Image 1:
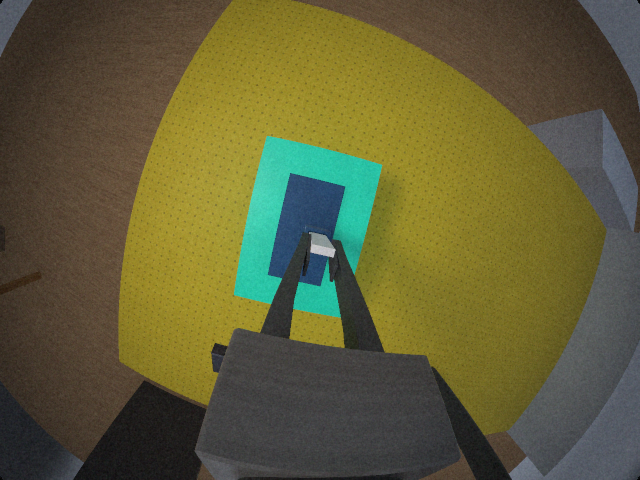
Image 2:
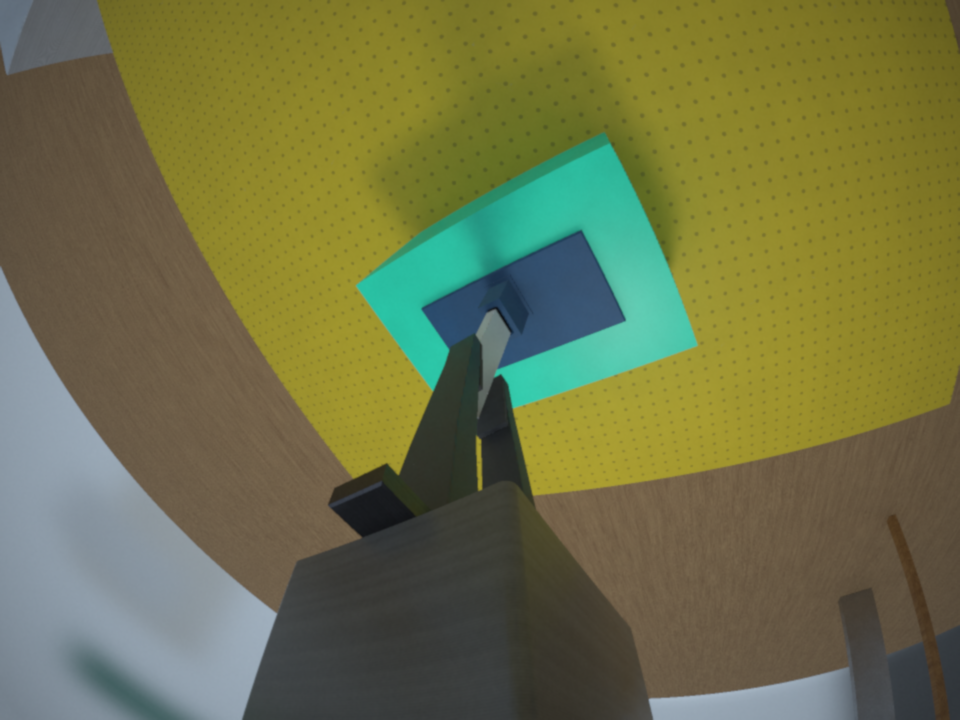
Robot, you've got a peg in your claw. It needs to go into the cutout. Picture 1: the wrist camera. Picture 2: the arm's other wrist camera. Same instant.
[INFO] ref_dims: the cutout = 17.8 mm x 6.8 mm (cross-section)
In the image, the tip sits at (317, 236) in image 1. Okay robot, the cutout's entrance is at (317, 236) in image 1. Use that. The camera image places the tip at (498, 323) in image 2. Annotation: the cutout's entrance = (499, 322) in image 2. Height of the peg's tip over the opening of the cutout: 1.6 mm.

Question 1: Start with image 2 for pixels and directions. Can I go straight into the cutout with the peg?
Yes. It's lined up and straight, so push it straight in.
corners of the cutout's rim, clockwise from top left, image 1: (309, 231), (326, 235), (324, 241), (307, 237)
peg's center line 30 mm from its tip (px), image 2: (485, 352)
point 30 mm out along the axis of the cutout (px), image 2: (487, 350)
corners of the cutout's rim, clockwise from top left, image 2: (486, 311), (496, 306), (512, 332), (502, 336)
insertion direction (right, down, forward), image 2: [0.25, -0.55, 0.80]
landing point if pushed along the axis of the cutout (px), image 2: (499, 322)
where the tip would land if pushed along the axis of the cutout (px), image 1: (317, 236)
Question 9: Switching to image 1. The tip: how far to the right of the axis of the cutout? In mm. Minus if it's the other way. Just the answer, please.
0
